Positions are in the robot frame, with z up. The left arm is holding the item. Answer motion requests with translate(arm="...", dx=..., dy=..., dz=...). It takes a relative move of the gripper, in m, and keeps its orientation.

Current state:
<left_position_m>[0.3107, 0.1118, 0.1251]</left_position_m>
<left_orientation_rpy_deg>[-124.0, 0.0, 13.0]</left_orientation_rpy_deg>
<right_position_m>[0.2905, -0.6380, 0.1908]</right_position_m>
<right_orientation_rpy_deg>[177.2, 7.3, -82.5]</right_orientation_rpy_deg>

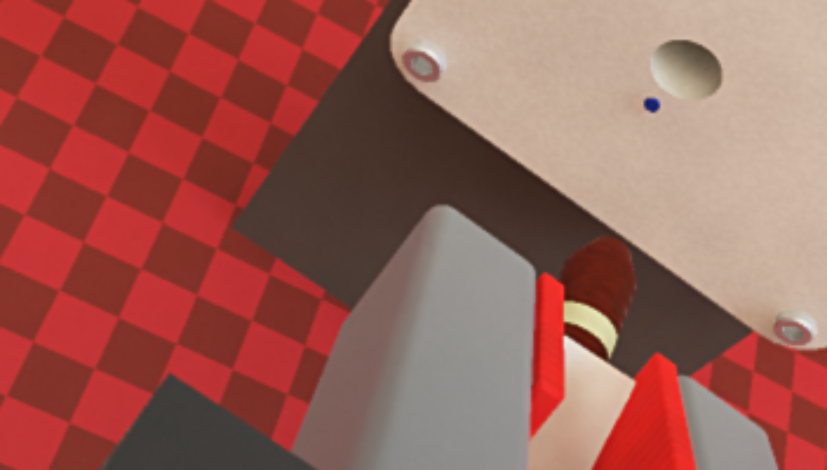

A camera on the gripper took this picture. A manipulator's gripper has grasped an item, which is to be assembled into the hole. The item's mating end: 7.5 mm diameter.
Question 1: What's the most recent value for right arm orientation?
[177.2, 7.3, -82.5]
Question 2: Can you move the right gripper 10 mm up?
translate(arm="right", dx=0.0000, dy=0.0000, dz=0.0100)
